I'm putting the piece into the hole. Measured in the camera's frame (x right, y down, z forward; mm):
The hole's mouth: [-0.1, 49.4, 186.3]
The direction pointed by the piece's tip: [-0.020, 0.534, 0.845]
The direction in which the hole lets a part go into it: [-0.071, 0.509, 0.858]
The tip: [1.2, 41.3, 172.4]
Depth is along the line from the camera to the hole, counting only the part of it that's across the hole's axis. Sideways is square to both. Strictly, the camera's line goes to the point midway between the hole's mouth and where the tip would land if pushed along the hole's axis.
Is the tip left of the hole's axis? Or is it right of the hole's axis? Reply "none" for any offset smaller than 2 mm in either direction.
none

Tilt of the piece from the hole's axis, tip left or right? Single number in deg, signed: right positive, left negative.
3

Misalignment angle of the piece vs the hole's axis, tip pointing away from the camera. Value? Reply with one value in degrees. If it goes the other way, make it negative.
-1
